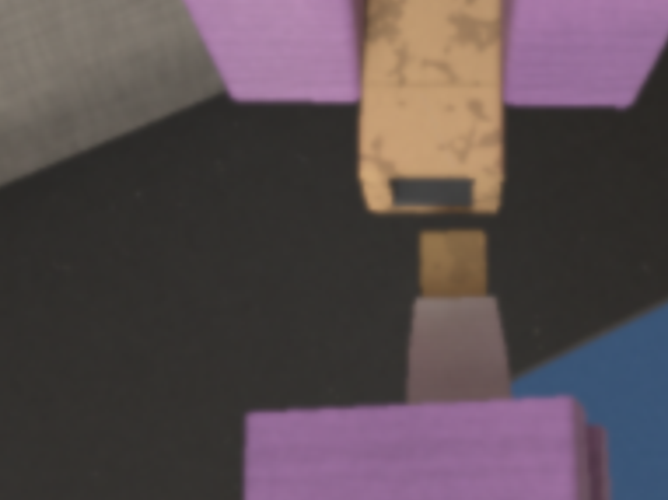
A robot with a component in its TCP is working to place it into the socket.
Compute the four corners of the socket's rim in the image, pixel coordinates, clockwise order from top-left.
[390, 177], [471, 178], [470, 205], [395, 204]
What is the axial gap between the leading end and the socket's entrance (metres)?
0.0030 m
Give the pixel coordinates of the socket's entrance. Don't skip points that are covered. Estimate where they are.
[432, 192]
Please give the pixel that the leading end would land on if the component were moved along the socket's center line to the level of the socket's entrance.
[451, 205]
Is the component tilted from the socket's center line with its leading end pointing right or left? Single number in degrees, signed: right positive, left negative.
-3
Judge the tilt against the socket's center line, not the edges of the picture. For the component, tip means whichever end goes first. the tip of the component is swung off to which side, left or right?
left
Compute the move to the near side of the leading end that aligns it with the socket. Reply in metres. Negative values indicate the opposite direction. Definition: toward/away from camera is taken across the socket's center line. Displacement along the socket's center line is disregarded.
+0.0045
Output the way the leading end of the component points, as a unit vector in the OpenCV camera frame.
[-0.03, -0.98, 0.22]
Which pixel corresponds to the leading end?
[451, 241]
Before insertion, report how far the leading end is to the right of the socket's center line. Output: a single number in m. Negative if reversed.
+0.0016
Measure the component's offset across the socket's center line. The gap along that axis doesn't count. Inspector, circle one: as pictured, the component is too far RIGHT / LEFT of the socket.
Right
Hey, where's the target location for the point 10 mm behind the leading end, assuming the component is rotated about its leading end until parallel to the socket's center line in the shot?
[449, 366]
